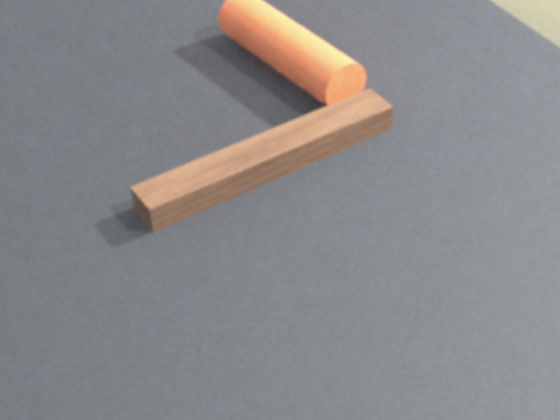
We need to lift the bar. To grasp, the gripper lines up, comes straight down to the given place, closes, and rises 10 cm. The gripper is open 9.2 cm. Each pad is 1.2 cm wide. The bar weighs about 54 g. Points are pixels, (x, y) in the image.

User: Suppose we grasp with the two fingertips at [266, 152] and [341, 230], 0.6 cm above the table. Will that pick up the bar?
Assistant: No
